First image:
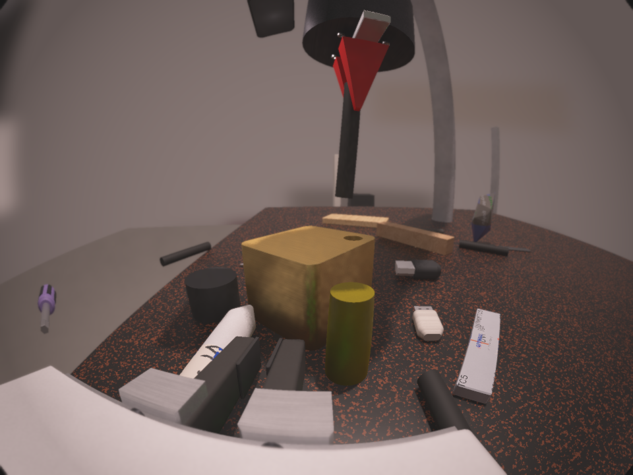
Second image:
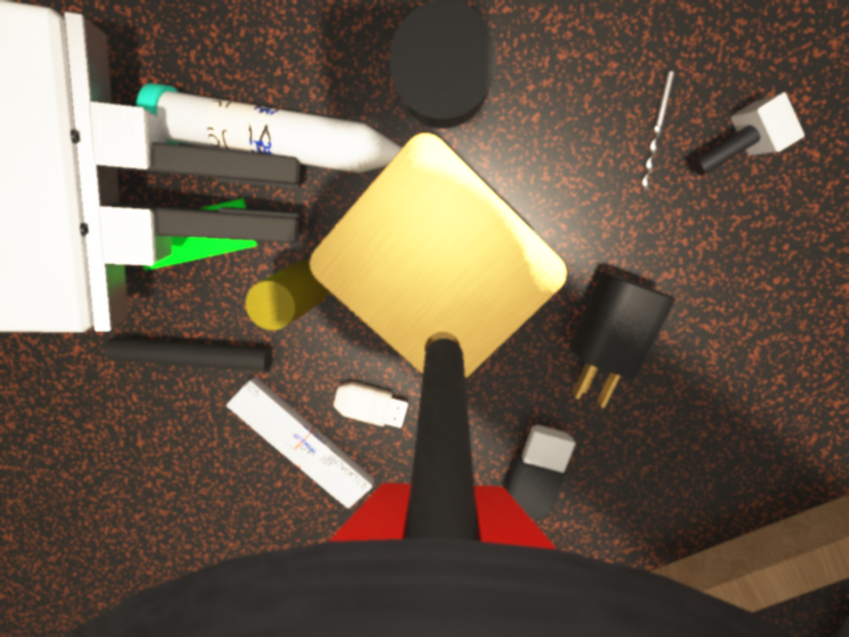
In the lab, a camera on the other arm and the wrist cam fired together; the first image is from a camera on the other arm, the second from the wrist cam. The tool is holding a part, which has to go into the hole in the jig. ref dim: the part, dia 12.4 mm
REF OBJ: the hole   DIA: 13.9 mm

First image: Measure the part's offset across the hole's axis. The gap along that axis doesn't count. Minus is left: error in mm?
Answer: -7 mm
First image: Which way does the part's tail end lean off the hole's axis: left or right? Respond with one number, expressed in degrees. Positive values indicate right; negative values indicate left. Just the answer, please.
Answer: 5
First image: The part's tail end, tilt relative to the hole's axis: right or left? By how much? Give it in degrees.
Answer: 5 deg right
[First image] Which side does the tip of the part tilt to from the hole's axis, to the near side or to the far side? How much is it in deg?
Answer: 1 deg to the near side
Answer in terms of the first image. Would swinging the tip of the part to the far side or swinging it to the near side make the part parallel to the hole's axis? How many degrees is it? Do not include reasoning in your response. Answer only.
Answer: 1 deg to the far side
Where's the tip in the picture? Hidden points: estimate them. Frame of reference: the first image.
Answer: (343, 197)
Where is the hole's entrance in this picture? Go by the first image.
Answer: (353, 238)
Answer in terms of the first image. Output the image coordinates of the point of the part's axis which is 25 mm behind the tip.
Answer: (347, 161)
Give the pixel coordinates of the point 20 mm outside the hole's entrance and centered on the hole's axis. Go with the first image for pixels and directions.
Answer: (353, 210)
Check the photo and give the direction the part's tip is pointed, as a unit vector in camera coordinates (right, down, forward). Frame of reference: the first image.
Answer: [-0.08, 0.97, 0.24]
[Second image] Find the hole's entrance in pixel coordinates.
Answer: (442, 348)
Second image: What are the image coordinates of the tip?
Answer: (444, 356)
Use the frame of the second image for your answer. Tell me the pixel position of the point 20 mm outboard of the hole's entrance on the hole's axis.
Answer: (441, 367)
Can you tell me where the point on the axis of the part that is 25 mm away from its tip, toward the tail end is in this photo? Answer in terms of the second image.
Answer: (443, 394)
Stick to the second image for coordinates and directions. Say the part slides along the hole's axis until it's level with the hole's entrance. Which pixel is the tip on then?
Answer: (444, 331)
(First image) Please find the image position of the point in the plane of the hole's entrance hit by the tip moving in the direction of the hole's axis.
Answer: (343, 238)
